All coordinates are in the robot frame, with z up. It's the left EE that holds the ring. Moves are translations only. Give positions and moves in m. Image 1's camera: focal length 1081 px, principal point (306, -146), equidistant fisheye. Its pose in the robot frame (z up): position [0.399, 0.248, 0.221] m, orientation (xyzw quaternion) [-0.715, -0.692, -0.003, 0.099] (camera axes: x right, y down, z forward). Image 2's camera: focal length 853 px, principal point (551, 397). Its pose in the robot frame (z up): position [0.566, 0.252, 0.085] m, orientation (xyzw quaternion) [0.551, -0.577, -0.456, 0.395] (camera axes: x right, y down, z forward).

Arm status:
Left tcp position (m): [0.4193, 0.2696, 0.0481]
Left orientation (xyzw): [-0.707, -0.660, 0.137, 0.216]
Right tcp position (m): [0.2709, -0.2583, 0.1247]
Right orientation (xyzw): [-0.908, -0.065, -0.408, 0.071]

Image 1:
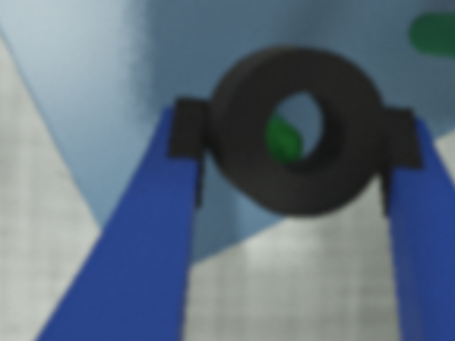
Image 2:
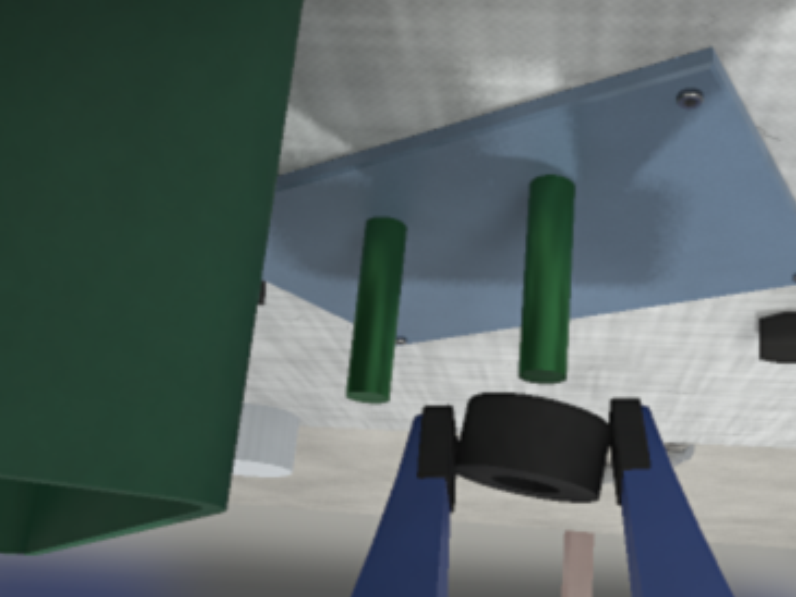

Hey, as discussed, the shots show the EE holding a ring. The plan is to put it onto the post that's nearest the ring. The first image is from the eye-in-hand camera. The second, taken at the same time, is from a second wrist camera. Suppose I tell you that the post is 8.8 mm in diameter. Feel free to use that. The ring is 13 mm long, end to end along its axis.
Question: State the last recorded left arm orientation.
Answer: [-0.707, -0.660, 0.137, 0.216]
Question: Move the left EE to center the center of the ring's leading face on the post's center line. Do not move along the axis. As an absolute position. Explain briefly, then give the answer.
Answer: Now at [0.4193, 0.2696, 0.0481]
Move by [0.0043, -0.0005, 0.0000]
x: 0.4193 + 0.0043 = 0.4236
y: 0.2696 - 0.0005 = 0.2691
z: 0.0481 + 0.0000 = 0.0481
Answer: [0.4236, 0.2691, 0.0481]
